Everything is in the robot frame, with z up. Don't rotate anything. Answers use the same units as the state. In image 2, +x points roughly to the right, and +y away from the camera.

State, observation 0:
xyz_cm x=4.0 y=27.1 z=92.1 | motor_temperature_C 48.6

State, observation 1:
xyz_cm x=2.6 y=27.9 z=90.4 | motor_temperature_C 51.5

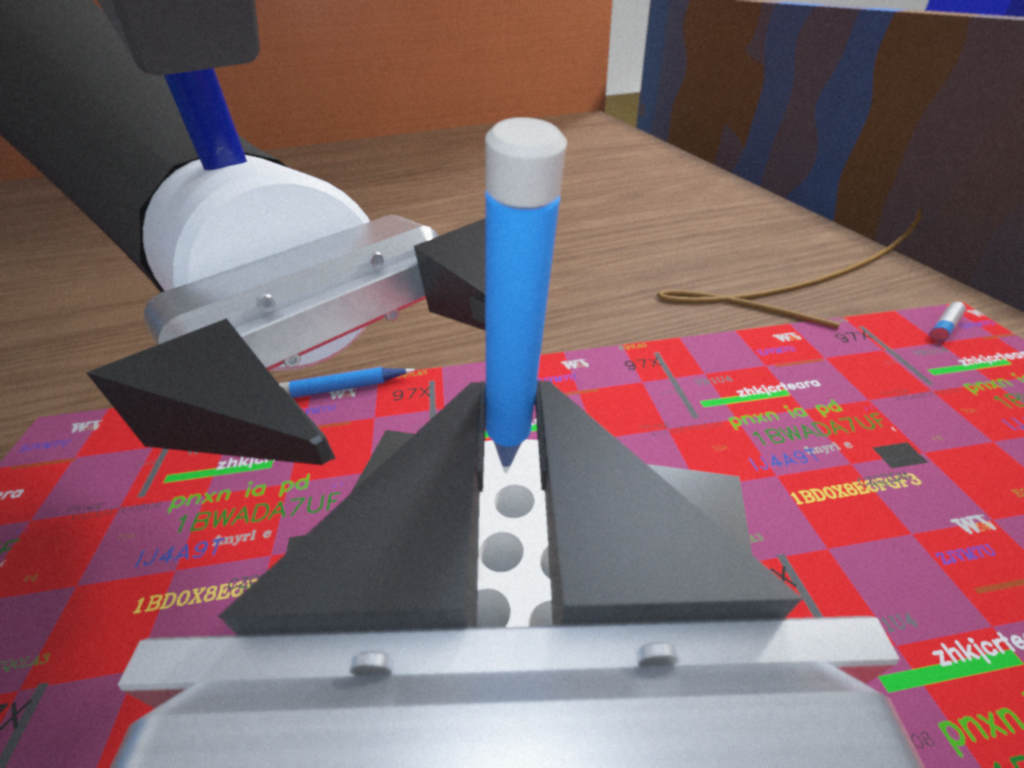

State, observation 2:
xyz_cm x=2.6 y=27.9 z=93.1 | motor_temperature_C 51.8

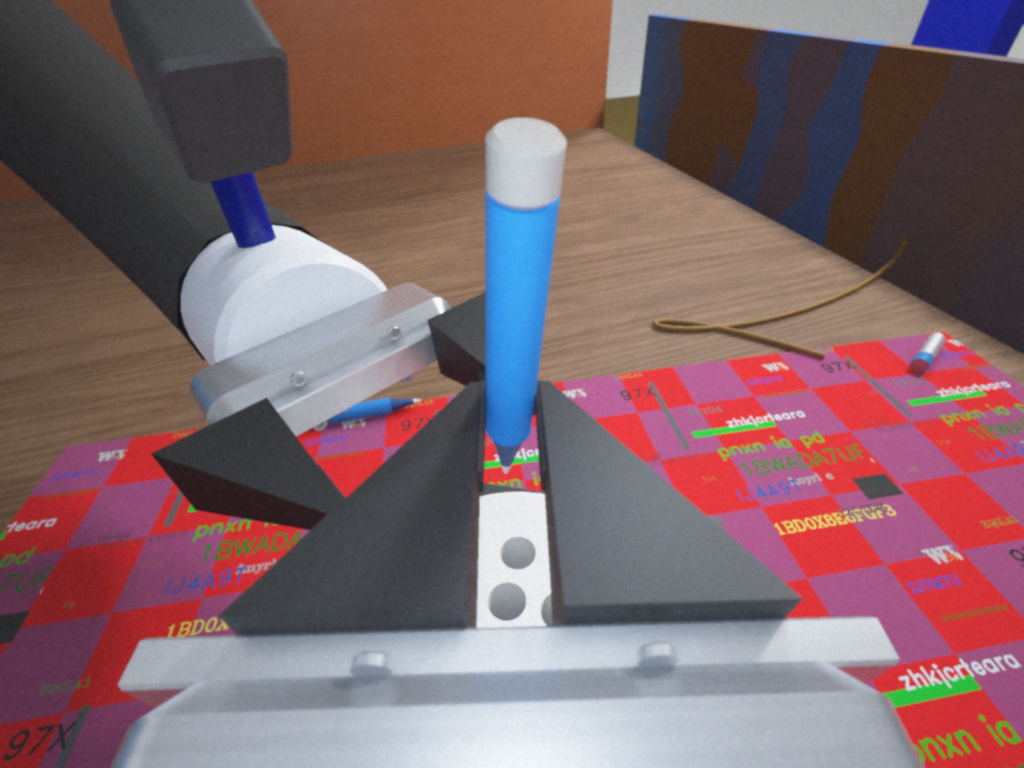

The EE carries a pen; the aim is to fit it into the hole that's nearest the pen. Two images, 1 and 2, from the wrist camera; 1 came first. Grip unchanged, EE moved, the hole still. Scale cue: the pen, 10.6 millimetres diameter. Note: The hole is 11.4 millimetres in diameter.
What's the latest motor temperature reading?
51.8 C
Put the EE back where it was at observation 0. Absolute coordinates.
x=4.0 y=27.1 z=92.1
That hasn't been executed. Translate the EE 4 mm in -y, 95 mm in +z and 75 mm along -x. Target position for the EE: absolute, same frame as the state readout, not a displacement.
x=-4.9 y=27.5 z=102.6
